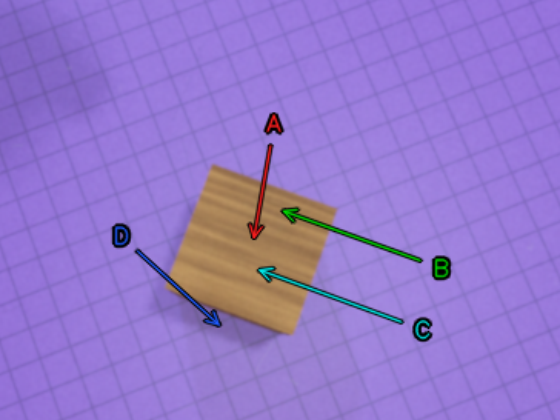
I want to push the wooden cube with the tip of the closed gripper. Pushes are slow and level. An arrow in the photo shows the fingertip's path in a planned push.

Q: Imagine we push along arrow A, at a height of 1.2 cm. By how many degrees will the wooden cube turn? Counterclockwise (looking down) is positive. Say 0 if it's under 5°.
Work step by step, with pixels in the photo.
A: The push goes from (270, 145) to (254, 237).
In the photo, it goes mostly down.
The center of mass is at (249, 256). Projected to the push's height, it's at (248, 260).
The push's line passes through the center of mass.
Pushing down, through the center of mass, slides it with almost no turn.
Answer: 0
